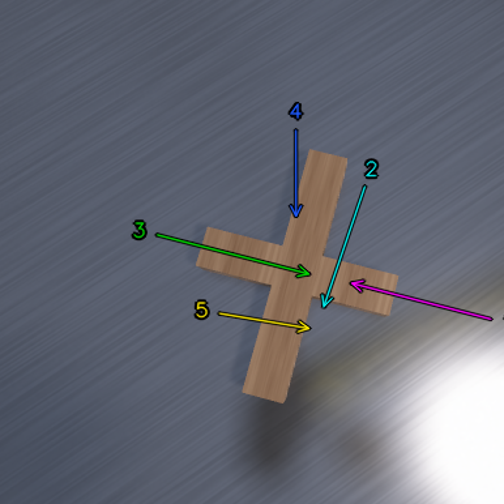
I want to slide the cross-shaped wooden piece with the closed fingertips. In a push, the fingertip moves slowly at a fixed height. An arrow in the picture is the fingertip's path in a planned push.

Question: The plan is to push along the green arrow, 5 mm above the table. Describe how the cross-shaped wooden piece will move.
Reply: It slides along with almost no turn.
